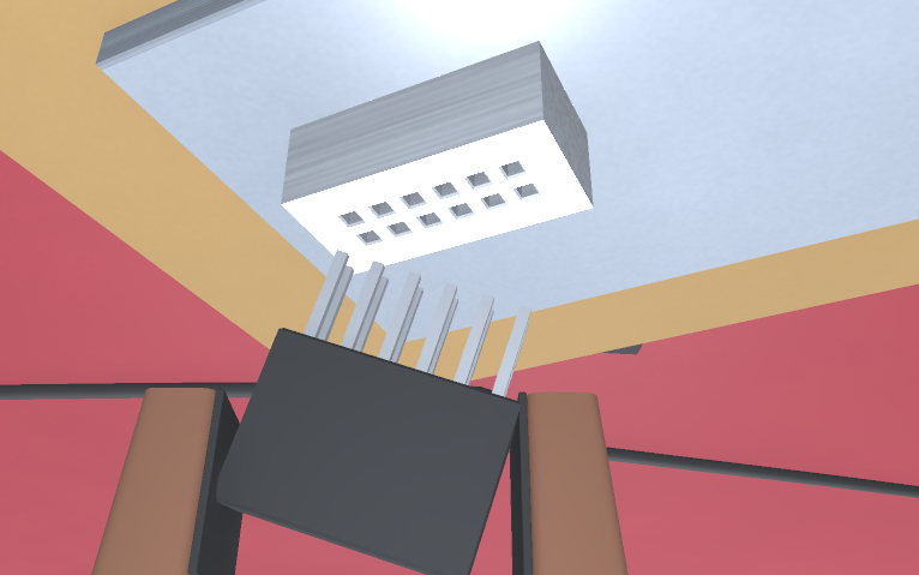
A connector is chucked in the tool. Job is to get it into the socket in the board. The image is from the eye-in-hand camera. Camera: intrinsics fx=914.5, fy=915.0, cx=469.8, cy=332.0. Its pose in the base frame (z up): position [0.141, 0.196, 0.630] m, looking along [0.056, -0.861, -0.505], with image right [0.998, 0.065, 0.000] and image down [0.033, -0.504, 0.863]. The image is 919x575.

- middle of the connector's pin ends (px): (434, 287)
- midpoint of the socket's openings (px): (437, 206)
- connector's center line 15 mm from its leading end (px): (379, 439)
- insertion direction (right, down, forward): [0.00, -0.86, 0.51]
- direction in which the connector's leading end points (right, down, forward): [0.31, -0.91, 0.29]
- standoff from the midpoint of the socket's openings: 9.6 mm
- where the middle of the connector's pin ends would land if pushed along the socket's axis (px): (436, 204)
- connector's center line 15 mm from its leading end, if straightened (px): (430, 436)

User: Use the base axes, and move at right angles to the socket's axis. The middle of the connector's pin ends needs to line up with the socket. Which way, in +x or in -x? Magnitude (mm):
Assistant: +x, 0.1 mm

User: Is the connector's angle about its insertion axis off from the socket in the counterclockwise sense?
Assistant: No.

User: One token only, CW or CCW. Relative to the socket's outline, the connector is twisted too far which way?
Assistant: CW

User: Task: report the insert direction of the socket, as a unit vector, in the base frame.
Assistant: [0.00, 0.00, -1.00]

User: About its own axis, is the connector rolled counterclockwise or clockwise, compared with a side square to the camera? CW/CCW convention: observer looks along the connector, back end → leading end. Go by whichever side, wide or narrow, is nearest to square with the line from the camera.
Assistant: counterclockwise

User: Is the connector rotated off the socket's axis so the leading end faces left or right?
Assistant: right

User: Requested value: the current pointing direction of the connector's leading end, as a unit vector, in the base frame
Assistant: [0.29, 0.23, -0.93]

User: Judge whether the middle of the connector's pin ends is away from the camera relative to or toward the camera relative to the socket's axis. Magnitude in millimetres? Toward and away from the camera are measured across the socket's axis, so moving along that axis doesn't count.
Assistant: toward, 0.2 mm

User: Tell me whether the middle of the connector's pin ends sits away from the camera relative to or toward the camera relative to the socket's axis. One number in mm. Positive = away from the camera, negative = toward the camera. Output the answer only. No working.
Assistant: -0.2

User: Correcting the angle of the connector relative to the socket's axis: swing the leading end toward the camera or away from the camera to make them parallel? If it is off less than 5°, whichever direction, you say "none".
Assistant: away

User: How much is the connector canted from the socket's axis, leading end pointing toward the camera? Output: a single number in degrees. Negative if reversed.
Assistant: 14

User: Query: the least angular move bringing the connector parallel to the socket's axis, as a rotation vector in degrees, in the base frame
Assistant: [-14, 17, 0]
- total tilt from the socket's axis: 22°
